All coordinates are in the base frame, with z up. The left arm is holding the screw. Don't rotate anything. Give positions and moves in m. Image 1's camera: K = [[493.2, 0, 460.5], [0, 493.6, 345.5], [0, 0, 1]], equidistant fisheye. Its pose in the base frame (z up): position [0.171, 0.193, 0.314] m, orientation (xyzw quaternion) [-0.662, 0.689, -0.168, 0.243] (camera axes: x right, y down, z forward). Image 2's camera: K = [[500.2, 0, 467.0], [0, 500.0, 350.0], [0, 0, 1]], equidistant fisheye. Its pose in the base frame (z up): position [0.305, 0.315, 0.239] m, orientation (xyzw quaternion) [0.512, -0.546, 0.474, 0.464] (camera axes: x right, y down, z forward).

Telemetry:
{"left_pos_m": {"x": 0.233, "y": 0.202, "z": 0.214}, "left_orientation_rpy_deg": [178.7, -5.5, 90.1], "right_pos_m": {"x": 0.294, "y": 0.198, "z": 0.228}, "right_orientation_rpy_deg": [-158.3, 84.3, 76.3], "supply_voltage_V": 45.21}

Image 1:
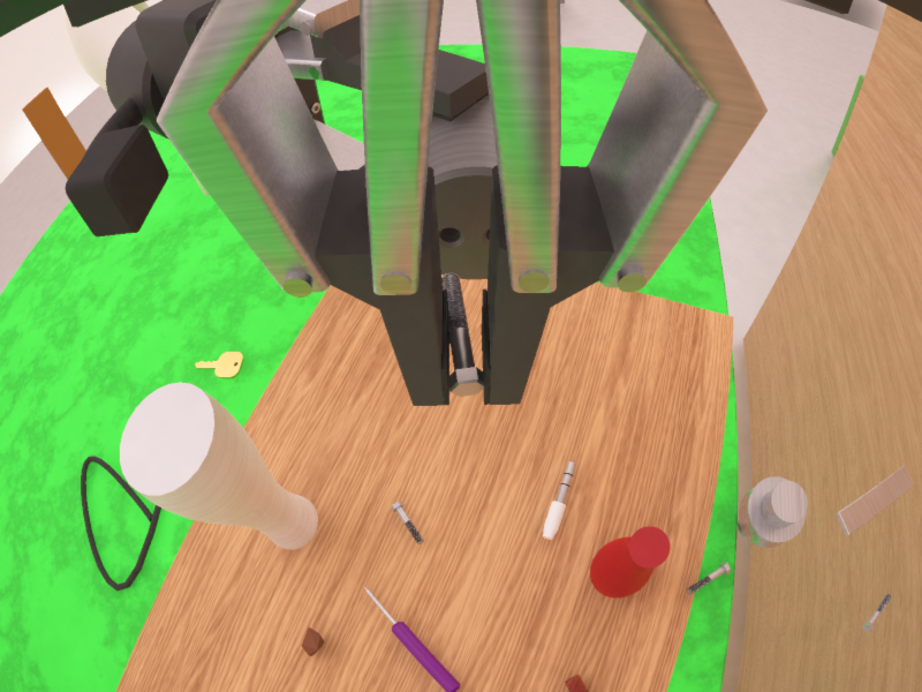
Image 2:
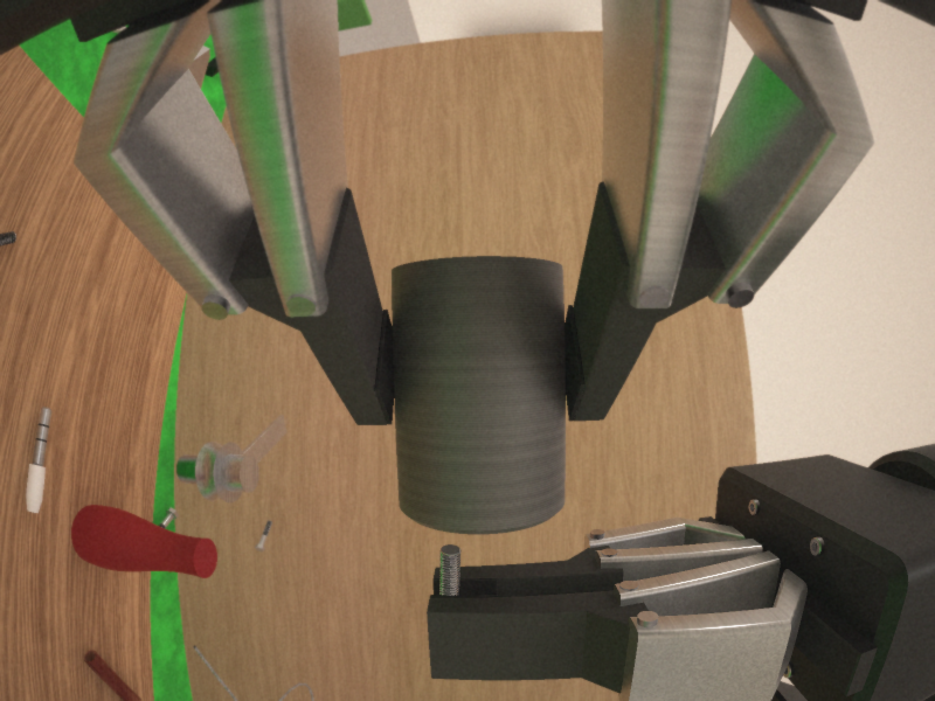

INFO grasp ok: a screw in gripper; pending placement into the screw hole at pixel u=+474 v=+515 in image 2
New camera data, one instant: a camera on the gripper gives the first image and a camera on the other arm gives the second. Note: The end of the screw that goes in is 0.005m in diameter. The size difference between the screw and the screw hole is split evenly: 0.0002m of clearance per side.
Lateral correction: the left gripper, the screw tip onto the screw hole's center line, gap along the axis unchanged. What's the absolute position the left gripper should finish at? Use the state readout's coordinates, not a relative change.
{"x": 0.233, "y": 0.201, "z": 0.220}
